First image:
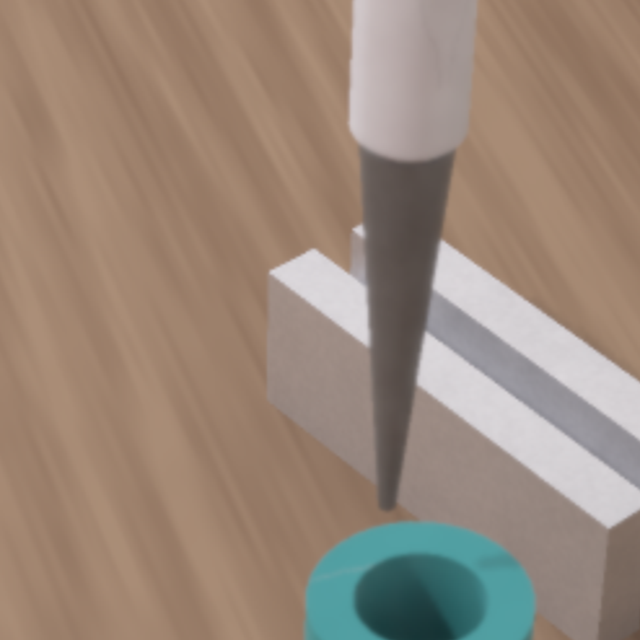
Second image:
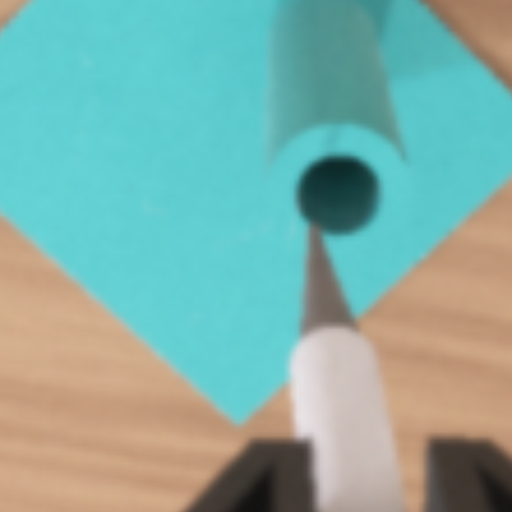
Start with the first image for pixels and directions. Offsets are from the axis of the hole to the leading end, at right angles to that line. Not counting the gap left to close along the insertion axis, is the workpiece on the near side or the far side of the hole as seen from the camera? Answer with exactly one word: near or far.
far
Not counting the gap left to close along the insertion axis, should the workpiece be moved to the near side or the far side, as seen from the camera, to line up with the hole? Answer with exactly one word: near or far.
near
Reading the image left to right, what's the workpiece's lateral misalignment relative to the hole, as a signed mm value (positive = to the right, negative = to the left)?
-2.7 mm
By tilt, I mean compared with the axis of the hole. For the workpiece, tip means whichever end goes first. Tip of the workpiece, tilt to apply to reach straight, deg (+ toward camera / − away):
2°
